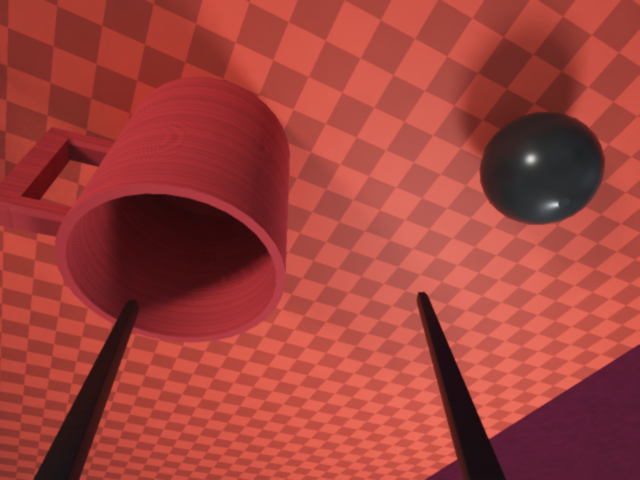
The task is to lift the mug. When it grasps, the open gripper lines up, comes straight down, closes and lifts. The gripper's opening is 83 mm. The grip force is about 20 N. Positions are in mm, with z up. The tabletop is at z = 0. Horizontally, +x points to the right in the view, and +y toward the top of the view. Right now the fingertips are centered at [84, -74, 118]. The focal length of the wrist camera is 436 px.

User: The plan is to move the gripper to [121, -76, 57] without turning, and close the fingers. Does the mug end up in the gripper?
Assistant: No.
